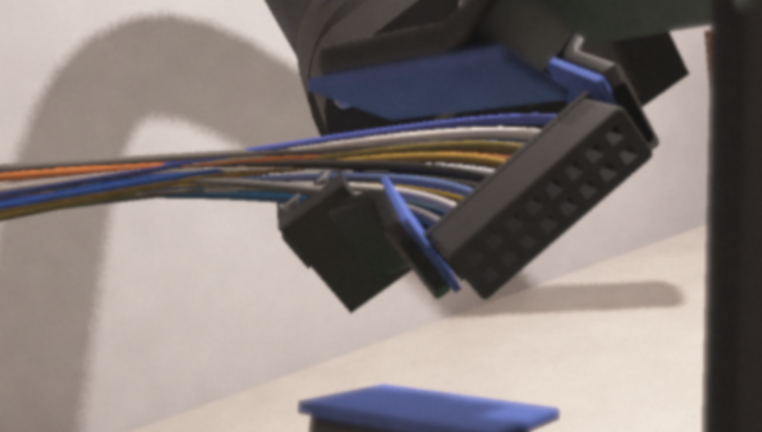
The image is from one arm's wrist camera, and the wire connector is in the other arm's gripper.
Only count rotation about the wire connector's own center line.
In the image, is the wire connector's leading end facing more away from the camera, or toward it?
Toward
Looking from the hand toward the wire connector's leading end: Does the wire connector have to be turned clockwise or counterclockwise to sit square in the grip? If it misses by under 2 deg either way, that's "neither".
Counterclockwise
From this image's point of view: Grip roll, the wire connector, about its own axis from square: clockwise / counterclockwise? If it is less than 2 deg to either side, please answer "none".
Counterclockwise
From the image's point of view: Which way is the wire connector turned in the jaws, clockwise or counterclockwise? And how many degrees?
Counterclockwise, 5 deg
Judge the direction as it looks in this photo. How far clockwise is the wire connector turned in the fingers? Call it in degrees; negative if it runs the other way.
-5
